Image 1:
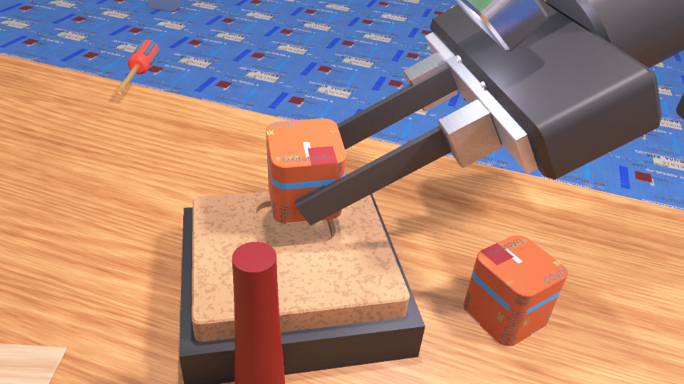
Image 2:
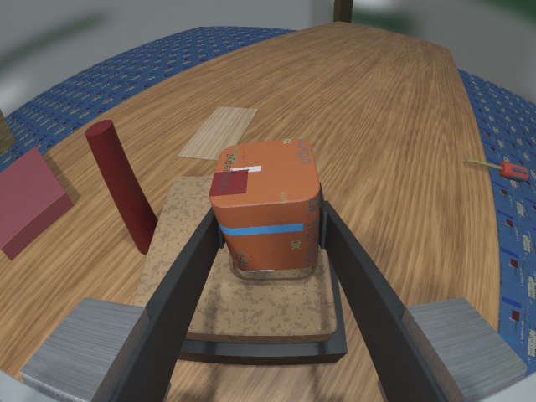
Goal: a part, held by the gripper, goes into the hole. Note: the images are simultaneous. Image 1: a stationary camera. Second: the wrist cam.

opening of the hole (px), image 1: [293, 218]
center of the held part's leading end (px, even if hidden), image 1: [304, 198]
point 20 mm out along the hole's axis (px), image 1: [293, 191]
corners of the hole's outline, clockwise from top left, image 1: [254, 199], [322, 194], [335, 239], [260, 245]
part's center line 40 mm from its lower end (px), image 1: [305, 143]
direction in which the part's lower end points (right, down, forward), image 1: [-0.05, 0.73, 0.68]
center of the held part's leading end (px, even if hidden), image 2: [275, 236]
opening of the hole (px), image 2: [272, 242]
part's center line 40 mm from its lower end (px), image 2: [264, 170]
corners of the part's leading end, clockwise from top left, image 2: [239, 211], [310, 205], [318, 266], [233, 272]
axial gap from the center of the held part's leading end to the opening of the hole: 14 mm
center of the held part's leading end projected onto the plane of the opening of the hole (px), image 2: [275, 252]
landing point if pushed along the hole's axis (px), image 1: [303, 216]
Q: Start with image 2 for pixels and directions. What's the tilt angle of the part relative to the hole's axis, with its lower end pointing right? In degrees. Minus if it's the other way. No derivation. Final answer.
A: 6
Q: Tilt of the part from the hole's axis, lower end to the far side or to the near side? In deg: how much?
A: near side, 1°
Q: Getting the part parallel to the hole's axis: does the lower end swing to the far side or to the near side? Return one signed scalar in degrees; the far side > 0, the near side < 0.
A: 1
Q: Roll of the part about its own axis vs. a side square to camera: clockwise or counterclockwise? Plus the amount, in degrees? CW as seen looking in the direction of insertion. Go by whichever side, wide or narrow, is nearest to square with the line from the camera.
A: clockwise, 7°
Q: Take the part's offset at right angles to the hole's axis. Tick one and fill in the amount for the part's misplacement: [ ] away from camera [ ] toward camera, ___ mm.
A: Toward camera, 6 mm
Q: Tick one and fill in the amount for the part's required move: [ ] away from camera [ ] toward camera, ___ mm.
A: Away from camera, 6 mm
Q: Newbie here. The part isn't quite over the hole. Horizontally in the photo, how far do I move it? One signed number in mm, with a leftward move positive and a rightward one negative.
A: +1 mm
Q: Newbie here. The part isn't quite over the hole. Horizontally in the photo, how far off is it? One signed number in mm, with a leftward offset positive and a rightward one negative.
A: -1 mm
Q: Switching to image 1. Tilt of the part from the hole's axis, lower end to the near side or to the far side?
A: far side
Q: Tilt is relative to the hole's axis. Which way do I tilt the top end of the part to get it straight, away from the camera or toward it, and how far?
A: Away from the camera, 6 degrees
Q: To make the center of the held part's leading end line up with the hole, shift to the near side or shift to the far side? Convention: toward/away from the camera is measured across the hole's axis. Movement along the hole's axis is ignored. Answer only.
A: near side
